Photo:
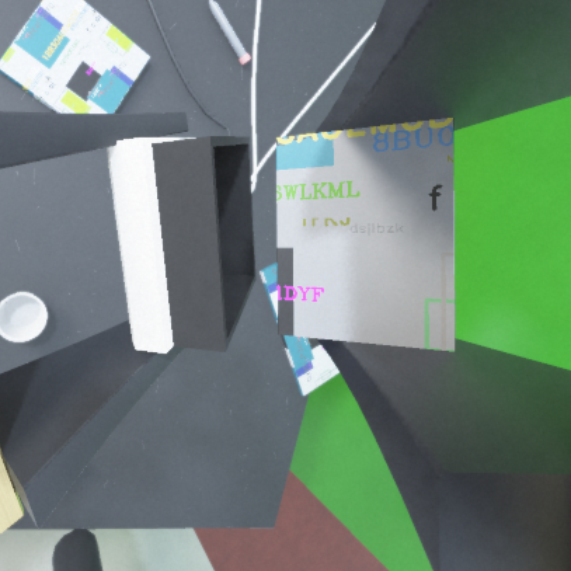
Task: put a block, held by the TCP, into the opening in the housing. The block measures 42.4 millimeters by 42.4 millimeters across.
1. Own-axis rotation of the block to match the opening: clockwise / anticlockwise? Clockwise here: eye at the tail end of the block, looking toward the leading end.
anticlockwise

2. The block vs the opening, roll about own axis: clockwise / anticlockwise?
clockwise

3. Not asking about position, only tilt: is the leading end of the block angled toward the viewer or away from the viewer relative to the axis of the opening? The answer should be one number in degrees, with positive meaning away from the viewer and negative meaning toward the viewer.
0

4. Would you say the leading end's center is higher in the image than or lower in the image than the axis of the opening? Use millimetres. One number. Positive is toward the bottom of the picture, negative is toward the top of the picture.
2.8

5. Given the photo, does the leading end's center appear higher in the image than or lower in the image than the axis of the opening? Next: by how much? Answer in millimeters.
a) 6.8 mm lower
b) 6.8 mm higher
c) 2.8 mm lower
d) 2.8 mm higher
c

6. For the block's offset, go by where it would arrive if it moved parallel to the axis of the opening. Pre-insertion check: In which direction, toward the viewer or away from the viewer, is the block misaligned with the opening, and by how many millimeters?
Toward the viewer, 4.5 mm

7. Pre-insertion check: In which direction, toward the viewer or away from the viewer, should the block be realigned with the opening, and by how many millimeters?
Away from the viewer, 4.5 mm
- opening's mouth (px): [239, 227]
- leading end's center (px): [284, 236]
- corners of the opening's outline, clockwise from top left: [213, 146], [248, 143], [255, 275], [227, 339]
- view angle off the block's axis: 86°
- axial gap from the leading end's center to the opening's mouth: 13.0 mm
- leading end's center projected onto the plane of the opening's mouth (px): [236, 236]
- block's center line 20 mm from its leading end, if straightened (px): [370, 235]
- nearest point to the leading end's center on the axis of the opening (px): [285, 226]
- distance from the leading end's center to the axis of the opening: 5.3 mm
